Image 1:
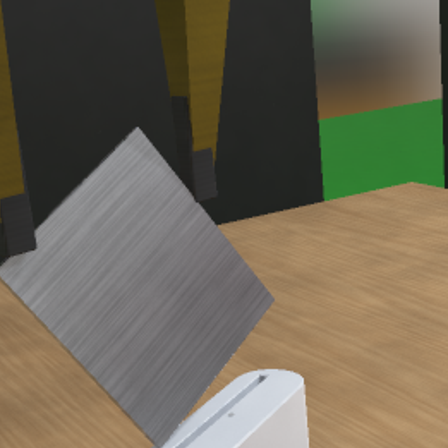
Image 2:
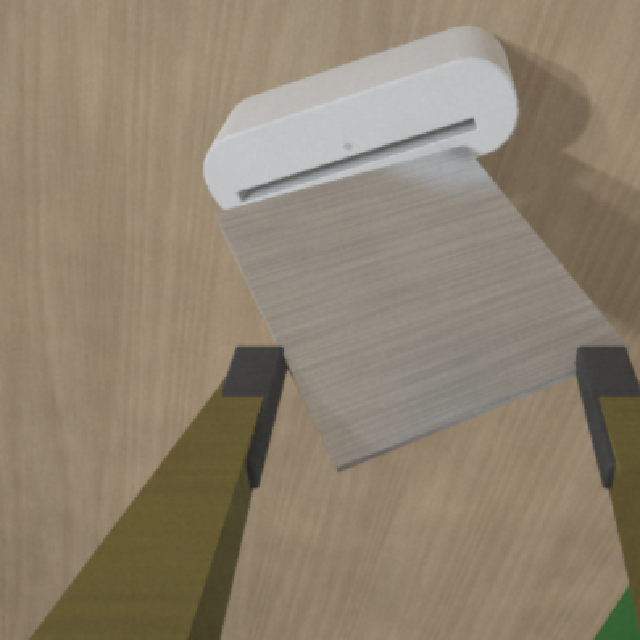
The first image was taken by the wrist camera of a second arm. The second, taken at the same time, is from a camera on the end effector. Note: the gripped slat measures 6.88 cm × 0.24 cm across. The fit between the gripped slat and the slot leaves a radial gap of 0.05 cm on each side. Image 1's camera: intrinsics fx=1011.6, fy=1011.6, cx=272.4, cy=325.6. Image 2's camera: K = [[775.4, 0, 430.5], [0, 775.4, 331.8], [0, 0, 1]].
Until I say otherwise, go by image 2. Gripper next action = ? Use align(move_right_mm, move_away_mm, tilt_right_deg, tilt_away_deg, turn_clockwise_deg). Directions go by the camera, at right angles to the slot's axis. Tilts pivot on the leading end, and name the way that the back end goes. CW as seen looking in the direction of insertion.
align(1.0, 1.7, -30, -10, -18)
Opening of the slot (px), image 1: (218, 413)
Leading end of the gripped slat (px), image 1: (219, 371)
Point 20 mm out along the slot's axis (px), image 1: (212, 359)
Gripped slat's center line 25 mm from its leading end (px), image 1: (173, 317)
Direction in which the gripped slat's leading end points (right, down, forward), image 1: [0.57, 0.71, 0.40]
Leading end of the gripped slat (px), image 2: (346, 179)
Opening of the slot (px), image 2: (353, 161)
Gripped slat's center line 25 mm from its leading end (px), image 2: (387, 243)
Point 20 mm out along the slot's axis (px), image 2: (347, 193)
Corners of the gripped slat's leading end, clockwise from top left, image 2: (216, 211), (461, 145), (461, 152), (218, 218)
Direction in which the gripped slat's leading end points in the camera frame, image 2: [-0.45, -0.71, 0.54]
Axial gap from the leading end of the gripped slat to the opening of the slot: 15.9 mm
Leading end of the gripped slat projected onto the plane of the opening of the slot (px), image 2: (351, 155)
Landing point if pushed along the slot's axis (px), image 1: (223, 414)
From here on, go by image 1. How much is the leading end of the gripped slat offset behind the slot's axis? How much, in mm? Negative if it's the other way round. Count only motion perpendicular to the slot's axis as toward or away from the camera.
-1.1
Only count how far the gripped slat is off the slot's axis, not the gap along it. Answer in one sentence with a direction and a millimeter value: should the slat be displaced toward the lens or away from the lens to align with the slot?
It should be displaced 1.1 mm away from the lens.
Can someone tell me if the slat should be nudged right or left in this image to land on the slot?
It should be nudged left.
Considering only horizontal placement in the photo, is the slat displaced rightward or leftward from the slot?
It's displaced rightward.
